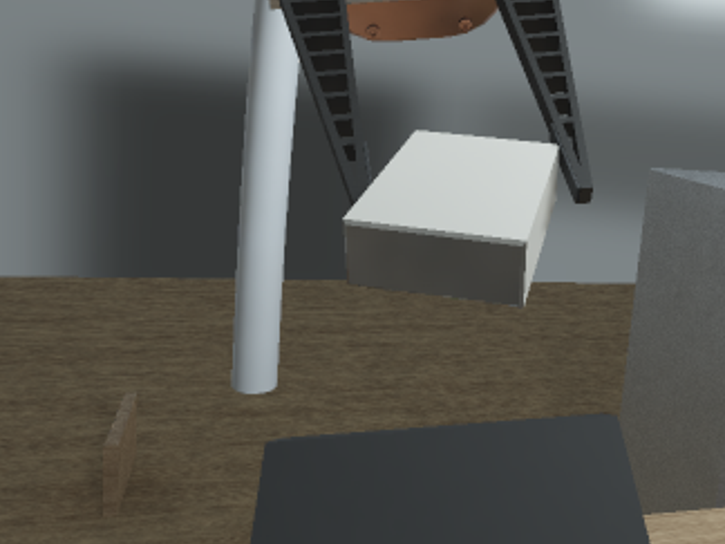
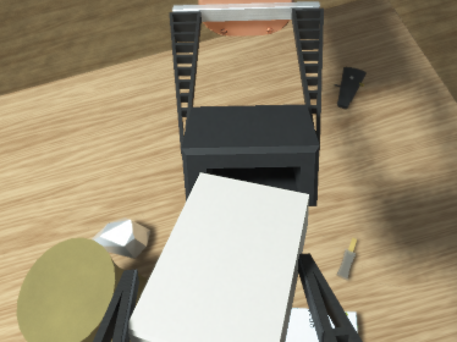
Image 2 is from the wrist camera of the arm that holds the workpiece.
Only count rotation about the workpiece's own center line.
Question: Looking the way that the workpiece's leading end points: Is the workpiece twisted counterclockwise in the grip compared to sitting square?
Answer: yes
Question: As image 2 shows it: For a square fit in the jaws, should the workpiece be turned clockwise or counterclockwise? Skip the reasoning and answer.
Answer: clockwise
